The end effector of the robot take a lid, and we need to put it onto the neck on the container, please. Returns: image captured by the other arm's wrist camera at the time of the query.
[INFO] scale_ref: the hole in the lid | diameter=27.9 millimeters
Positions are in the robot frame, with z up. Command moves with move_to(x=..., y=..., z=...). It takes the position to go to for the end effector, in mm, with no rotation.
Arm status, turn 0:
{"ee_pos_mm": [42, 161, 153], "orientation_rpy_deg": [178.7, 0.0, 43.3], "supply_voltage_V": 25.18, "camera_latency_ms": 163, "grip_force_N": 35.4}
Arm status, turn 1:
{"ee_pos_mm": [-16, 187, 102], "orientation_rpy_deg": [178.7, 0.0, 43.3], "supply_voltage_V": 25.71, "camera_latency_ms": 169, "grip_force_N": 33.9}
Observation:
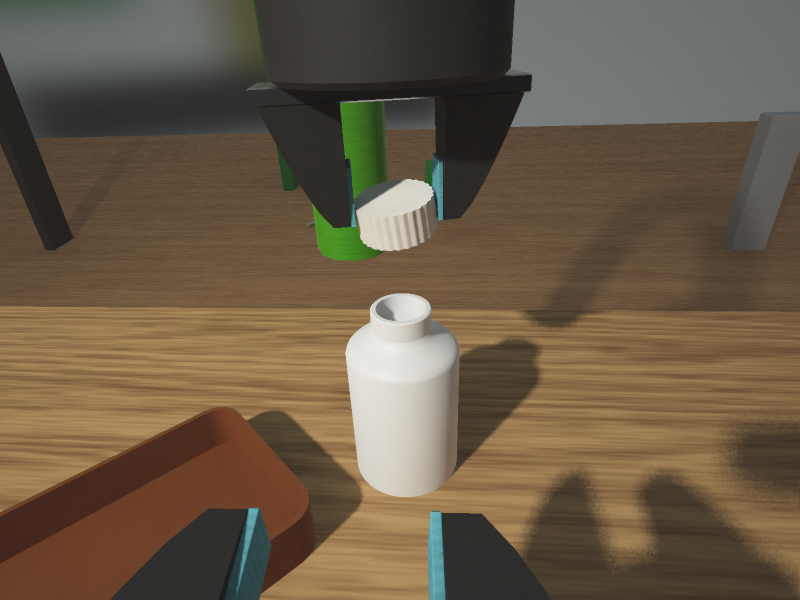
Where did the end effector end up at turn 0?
[42, 161, 153]
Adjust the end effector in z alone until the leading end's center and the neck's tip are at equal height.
move_to(x=-16, y=187, z=66)
